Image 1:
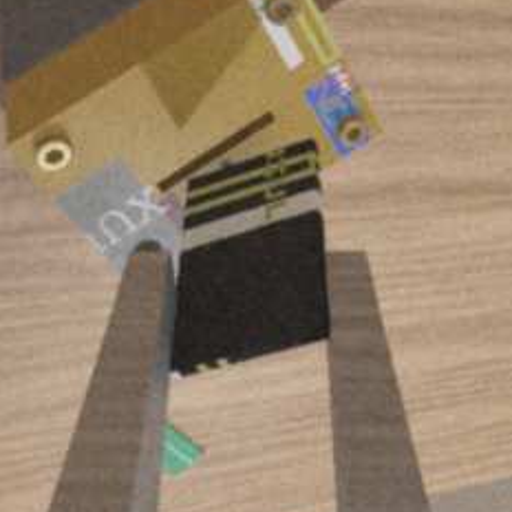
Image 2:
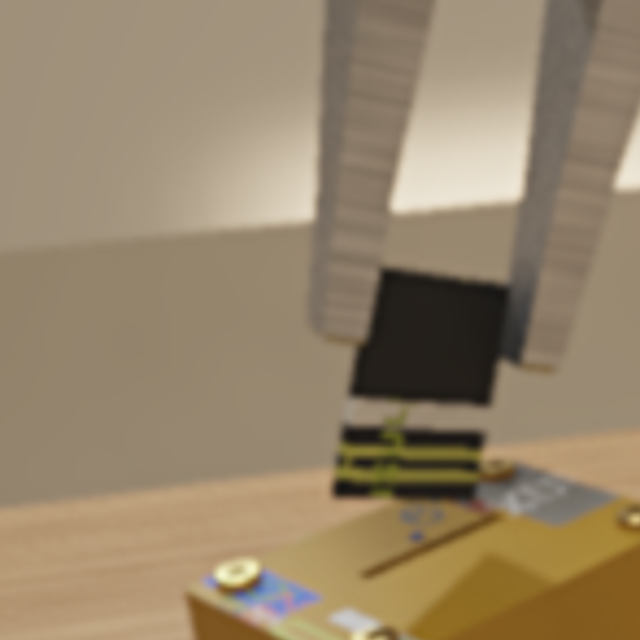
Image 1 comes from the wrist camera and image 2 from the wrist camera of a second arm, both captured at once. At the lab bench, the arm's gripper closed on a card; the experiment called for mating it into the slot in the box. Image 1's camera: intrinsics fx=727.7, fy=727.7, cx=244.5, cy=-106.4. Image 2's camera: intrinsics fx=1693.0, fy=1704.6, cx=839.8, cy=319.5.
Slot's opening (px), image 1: (216, 151)
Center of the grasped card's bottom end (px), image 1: (251, 161)
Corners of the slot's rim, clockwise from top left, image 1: (155, 184), (269, 110), (275, 120), (162, 193)
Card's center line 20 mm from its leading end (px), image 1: (249, 271)
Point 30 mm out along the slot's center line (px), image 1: (271, 282)
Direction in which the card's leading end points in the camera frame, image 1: [0.03, -0.49, 0.87]
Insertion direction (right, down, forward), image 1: [-0.30, -0.33, 0.89]
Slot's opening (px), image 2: (434, 544)
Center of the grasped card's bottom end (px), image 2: (404, 499)
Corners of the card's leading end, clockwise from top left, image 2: (329, 497), (465, 498), (475, 501), (338, 500)
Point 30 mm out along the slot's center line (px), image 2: (405, 349)
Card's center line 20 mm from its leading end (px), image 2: (429, 359)
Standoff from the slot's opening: 9.8 mm
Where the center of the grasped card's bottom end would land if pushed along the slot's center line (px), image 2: (414, 563)
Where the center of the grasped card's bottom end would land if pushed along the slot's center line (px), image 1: (234, 126)
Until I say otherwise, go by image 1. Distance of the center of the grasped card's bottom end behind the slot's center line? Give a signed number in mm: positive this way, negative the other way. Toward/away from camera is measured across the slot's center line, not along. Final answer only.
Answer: -3.3
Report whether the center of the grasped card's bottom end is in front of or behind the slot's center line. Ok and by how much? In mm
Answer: In front, 3.3 mm
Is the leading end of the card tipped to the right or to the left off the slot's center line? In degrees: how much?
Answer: Right, 21°
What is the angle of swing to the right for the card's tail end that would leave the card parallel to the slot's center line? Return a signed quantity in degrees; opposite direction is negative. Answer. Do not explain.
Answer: +21
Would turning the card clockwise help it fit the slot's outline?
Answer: Yes.
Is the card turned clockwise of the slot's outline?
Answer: No.
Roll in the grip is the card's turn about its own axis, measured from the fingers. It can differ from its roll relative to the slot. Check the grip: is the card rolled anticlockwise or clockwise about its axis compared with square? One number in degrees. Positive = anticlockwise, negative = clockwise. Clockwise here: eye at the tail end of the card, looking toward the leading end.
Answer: +25
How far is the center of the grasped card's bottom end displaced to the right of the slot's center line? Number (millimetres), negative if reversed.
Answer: +4.9
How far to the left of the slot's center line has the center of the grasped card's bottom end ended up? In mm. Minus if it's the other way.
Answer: -4.9
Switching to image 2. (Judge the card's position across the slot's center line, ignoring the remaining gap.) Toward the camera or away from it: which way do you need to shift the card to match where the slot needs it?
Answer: Away
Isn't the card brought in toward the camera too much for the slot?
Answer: Yes
